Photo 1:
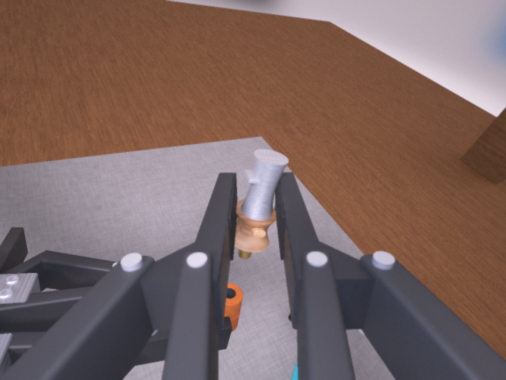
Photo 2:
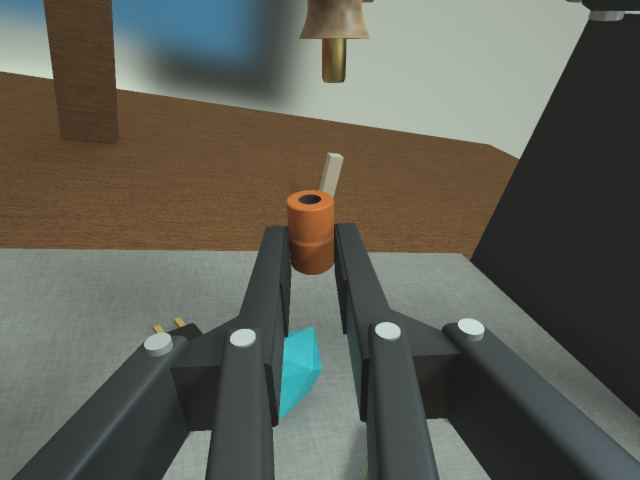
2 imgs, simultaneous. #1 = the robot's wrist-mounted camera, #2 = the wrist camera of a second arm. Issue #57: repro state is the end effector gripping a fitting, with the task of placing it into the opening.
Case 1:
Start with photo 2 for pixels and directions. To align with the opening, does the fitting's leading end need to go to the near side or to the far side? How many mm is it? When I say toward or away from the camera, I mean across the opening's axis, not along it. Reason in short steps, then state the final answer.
Photo 2: tip at (333, 82), opening at (309, 199)
Photo 1: tip at (244, 255), opening at (229, 293)
Let g be the gap along the axis, d the offset away from photo 2's camera, and s the offset to the right in photo 2
s ≈ 7.4 mm
In photo 2 it looks 29.7 mm out along the axis: 0.91 g + 0.42 d - 0.02 s = 29.7
In photo 1 it looks 3.8 mm across the axis (right is positive): 0.95 d + 0.3 s = 3.8
Solving: g = 32.0 mm, d = 1.7 mm
So: Near side, 1.7 mm
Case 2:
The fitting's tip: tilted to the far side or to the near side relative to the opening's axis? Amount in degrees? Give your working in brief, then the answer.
If it were straight, the fitting would be seen about 81° from end-on
It's seen about 85° from end-on
Its tail end leans 85 - 81 = 4° to the far side, so its tip points to the near side
So: Near side, 4°
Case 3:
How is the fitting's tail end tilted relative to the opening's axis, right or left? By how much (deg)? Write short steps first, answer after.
Tip at (333, 82)
10 mm back along its center line: (334, 37)
If it were straight, that would be at (333, 37)
The difference has a component of 0.9 px right
At about 4.09 px/mm, that's 0.9 / 4.09 = 0.2 mm
Its tail end leans asin(0.2 / 10) = 1° that way, so its tip points left
So: Right, 1°
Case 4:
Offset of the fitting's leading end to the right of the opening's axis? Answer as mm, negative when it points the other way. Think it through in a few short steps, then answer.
Tip at (333, 82), opening at (309, 199)
Gap along the axis ≈ 32.2 mm
Pushed straight in, it lands at (334, 196)
Its miss has a component of 24.6 px right
Scale that way ≈ 3.32 px/mm
Offset = 24.6 / 3.32 = 7.4 mm
So: 7.4
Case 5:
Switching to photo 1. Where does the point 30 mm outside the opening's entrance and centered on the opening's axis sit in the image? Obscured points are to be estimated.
(236, 247)
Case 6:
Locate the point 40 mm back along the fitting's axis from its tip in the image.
(266, 174)
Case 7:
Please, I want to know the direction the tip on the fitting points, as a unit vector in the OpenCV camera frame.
[-0.22, 0.84, 0.49]
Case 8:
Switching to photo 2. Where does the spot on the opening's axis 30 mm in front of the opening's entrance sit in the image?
(305, 93)
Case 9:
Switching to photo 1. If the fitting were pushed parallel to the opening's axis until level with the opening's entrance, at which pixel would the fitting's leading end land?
(235, 304)
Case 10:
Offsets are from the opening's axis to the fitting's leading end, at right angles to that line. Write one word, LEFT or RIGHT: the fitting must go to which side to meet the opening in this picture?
LEFT
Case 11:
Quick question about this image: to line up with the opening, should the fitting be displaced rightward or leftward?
It should be displaced leftward.
